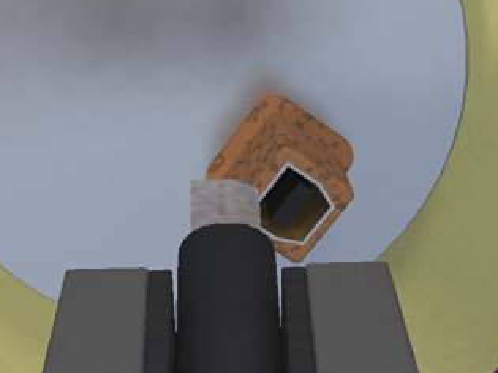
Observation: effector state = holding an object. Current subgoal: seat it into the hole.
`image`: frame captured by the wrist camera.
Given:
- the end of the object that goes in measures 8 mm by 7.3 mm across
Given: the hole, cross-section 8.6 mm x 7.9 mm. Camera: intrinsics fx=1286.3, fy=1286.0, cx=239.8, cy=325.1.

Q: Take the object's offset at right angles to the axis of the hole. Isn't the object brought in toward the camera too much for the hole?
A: Yes
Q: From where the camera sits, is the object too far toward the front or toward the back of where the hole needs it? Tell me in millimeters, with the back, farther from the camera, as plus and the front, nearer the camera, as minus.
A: -11.0 mm
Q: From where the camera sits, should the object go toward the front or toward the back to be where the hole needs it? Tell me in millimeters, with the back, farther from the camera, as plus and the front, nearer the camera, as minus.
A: +11.0 mm
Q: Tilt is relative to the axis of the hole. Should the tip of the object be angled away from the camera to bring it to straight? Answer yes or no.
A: yes
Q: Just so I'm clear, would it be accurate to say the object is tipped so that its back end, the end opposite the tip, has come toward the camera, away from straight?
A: No
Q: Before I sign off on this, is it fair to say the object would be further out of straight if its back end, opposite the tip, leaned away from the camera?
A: Yes
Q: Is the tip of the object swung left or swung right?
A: It's swung right.
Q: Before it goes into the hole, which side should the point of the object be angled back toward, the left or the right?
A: It should be angled back toward the left.
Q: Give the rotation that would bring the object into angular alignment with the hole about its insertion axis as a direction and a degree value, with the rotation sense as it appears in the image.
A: clockwise 38 deg
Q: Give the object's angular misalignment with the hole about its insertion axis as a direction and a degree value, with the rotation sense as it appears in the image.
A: anticlockwise 38 deg
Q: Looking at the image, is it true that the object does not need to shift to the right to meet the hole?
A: No
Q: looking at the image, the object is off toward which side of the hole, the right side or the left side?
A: the left side
